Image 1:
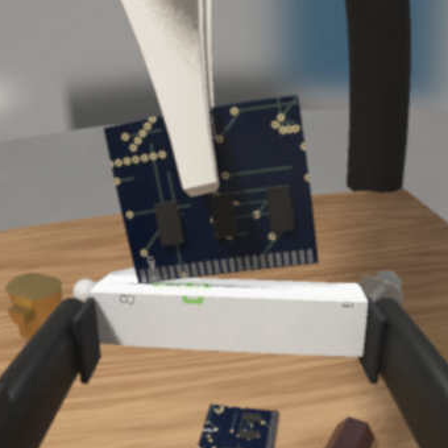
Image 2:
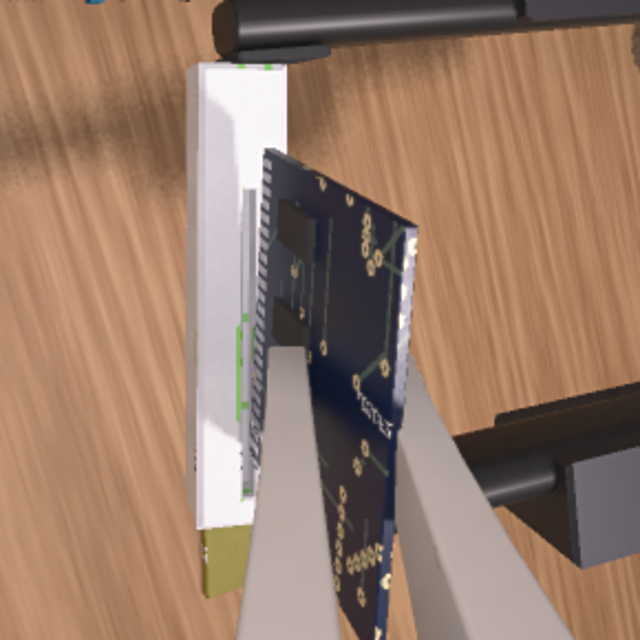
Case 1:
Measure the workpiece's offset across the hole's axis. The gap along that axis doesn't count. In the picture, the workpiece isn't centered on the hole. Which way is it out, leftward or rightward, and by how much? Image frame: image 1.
Rightward, 7.0 mm
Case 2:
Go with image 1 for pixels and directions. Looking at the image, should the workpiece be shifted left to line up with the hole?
Yes
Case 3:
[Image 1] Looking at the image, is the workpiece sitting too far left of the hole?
No
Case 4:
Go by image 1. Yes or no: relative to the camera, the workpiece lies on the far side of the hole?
No
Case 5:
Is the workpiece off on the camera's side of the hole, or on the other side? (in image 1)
the camera's side
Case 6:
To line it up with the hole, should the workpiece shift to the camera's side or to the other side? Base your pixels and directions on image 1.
the other side
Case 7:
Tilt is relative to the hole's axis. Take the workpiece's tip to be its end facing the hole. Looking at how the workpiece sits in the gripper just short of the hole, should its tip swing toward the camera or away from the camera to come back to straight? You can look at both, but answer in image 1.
Its tip should swing 5.5° toward the camera.
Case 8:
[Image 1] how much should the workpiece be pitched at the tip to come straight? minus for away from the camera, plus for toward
+5.5°
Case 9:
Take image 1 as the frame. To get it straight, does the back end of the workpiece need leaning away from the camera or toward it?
Away from the camera
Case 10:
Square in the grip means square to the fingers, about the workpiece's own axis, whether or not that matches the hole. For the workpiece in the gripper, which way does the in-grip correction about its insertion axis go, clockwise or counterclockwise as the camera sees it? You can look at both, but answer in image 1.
counterclockwise
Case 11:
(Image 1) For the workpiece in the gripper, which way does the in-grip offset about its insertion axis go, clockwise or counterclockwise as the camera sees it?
clockwise
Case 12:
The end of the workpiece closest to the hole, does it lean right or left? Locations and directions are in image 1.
It leans right.
